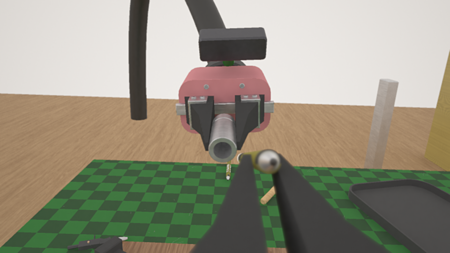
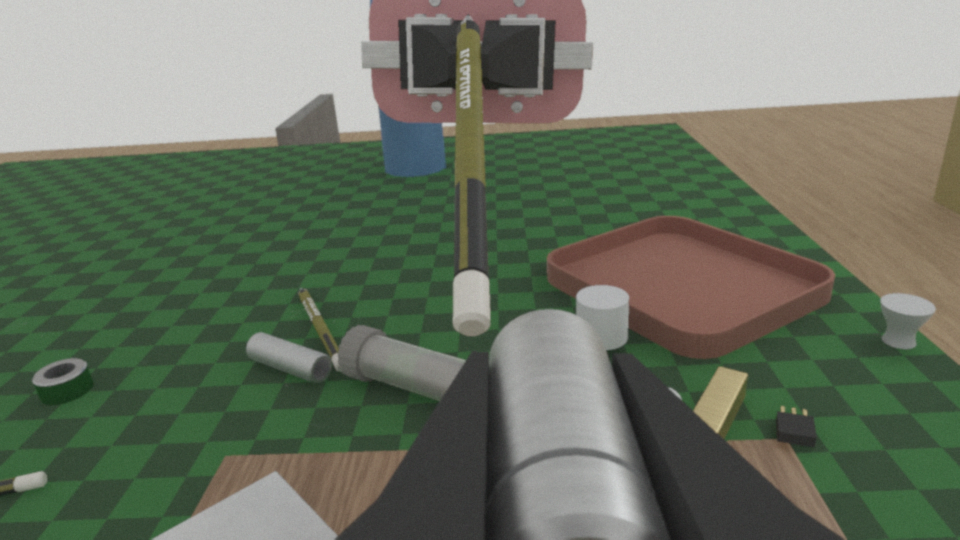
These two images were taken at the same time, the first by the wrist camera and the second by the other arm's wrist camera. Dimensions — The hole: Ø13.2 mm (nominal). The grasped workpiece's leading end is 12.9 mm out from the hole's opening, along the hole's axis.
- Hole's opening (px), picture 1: (222, 150)
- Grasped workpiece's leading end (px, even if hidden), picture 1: (242, 158)
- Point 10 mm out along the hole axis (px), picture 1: (222, 157)
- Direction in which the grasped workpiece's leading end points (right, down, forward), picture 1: [-0.01, 0.10, 1.00]
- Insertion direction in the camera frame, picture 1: [0.02, -0.37, 0.93]
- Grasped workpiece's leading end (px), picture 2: (471, 328)
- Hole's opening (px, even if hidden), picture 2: (547, 362)
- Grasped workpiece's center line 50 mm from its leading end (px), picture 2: (469, 162)
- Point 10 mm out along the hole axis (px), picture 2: (543, 336)
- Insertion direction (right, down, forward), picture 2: [-0.02, 0.34, -0.94]
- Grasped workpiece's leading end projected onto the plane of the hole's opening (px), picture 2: (469, 360)
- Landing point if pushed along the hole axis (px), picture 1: (241, 149)
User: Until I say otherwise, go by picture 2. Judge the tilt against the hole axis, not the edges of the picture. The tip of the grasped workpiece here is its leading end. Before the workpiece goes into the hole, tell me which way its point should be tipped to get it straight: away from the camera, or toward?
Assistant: Toward
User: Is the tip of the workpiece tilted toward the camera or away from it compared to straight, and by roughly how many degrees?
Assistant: Away from the camera, 27.5°
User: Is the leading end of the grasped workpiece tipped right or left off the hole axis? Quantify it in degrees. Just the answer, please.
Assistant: Right, 1.1 degrees
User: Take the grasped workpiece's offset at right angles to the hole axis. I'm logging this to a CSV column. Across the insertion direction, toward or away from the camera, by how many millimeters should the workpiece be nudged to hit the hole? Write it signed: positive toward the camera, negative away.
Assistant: -0.8
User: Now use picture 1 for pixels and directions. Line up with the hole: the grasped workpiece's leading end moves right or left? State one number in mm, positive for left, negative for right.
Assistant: +13.3
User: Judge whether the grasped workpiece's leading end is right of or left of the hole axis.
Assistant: Right
